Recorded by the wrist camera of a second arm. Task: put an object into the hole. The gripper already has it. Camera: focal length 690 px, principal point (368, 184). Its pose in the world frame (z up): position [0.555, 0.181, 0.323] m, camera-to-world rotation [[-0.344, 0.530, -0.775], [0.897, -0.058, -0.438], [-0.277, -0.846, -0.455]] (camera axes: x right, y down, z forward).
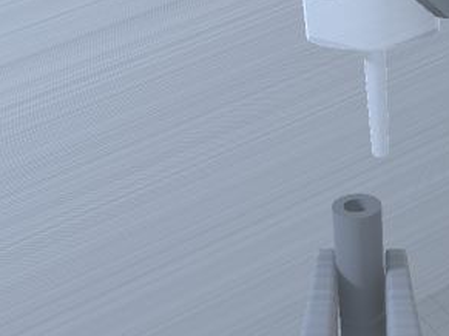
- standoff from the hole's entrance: 2.0 mm
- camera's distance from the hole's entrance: 11.2 cm
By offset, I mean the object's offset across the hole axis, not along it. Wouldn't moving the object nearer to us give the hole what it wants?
Yes
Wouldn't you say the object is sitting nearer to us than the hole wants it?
No
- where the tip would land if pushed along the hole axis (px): (381, 163)
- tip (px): (380, 153)
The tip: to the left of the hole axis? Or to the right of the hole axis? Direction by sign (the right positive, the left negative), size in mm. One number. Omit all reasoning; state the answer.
4.5
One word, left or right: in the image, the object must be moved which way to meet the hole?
left
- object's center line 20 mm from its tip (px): (374, 44)
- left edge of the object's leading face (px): (372, 154)
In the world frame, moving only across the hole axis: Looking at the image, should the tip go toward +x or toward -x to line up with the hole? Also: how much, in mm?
+x, 15.6 mm
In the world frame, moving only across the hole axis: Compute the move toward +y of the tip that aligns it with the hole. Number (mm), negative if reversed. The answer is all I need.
1.7
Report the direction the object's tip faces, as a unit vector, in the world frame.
[0.11, -0.19, -0.98]
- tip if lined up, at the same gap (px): (356, 194)
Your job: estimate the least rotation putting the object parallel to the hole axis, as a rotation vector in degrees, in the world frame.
[-2, 1, 0]
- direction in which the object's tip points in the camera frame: [0.06, 0.89, 0.44]
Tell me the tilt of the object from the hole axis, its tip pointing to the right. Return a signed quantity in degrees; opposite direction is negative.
1
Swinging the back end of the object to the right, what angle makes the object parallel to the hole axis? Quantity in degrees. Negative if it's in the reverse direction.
1
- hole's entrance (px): (356, 205)
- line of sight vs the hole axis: 61 degrees
